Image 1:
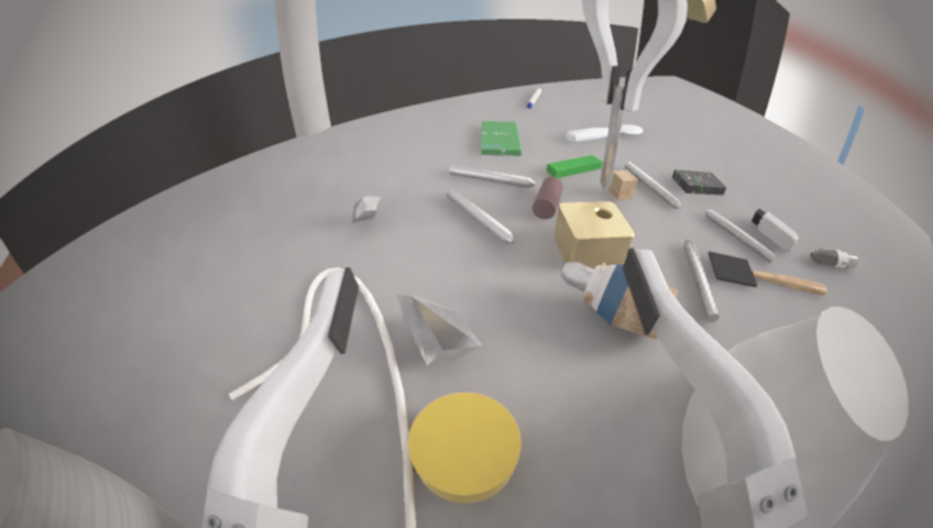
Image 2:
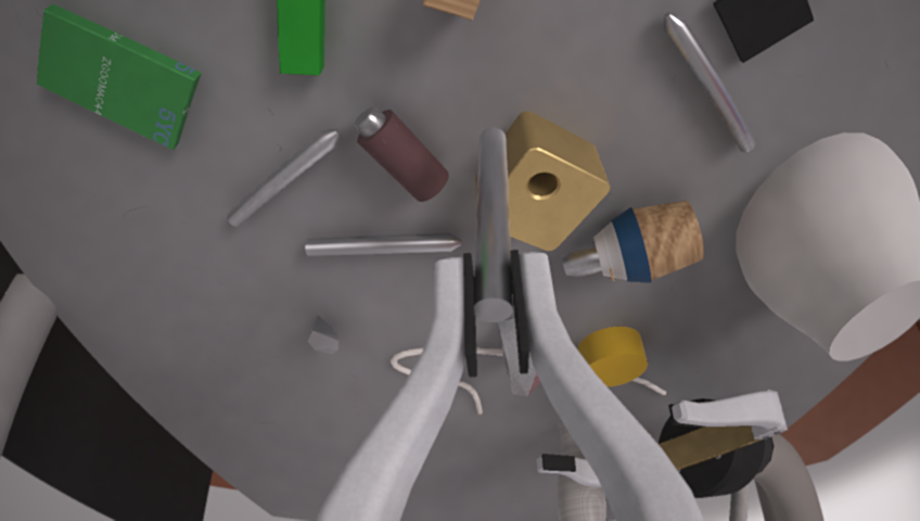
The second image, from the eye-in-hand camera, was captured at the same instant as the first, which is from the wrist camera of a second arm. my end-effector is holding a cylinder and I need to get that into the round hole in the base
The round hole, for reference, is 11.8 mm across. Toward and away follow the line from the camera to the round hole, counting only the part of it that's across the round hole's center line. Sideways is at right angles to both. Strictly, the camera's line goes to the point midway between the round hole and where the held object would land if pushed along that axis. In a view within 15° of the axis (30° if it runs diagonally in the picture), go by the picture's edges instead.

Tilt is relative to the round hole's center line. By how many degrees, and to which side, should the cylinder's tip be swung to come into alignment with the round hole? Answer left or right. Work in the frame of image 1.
2 degrees, left

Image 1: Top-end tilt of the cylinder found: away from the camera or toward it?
The top end is tilted 3° away from the camera.

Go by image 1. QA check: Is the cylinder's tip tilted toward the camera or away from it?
The tip is tilted 3° toward the camera.

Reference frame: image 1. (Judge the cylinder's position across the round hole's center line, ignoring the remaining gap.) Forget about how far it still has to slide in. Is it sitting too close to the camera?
No
